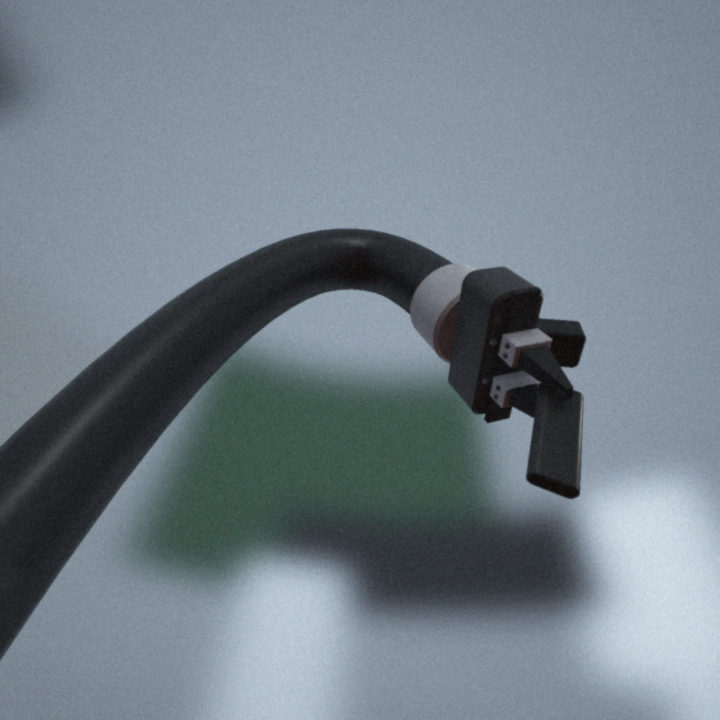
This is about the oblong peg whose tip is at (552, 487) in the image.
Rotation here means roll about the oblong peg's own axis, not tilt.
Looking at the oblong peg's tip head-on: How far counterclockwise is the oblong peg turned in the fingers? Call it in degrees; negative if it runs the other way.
-10
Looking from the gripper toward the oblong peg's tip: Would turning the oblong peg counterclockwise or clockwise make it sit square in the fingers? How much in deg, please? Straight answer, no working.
10 degrees clockwise
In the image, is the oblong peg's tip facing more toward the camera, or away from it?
Toward
